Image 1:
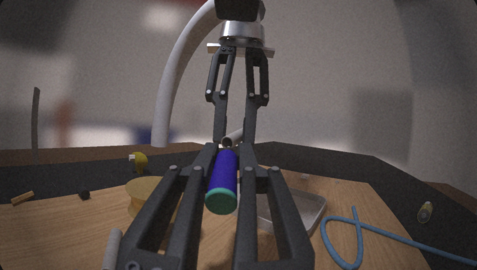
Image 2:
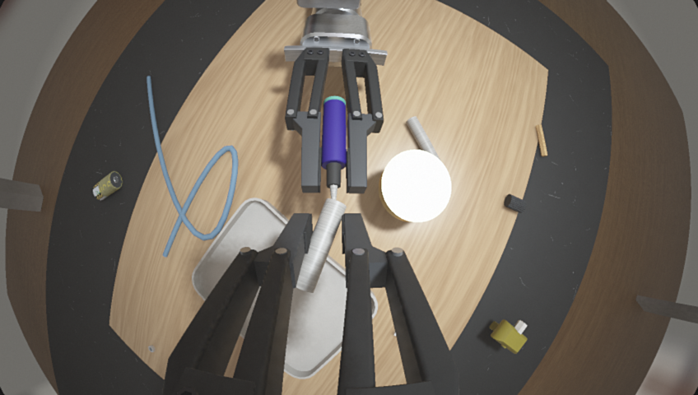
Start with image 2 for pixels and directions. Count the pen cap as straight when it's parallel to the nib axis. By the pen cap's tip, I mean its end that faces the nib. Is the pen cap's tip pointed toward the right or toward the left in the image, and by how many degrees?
Toward the right, 21°
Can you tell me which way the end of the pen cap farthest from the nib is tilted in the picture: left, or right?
Left
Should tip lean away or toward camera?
away
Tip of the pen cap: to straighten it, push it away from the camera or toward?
Away
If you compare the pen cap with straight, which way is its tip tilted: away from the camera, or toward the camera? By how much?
Toward the camera, 4 degrees
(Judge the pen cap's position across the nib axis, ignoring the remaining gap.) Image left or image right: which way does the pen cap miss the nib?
Image right
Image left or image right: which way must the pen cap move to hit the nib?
Image left
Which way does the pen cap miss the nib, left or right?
right
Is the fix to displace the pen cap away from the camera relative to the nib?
Yes
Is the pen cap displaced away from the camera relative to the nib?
No
